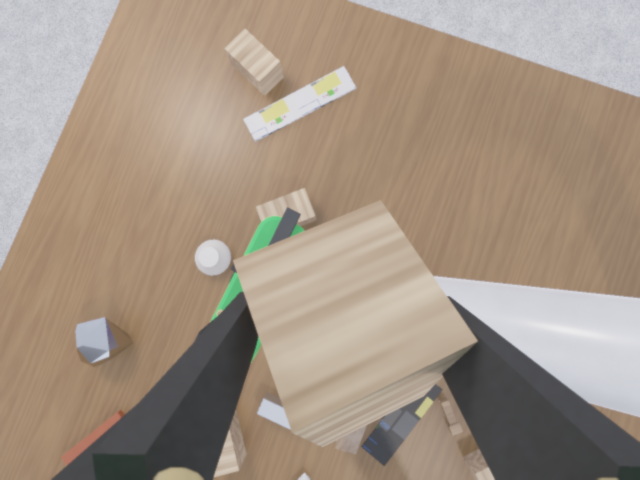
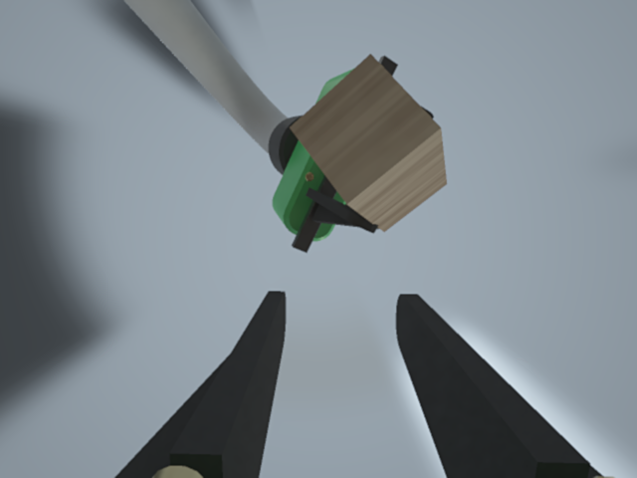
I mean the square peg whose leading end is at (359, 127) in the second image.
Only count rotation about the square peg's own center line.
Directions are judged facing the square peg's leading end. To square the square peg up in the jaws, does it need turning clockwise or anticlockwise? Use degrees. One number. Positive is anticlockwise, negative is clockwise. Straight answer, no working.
24.6
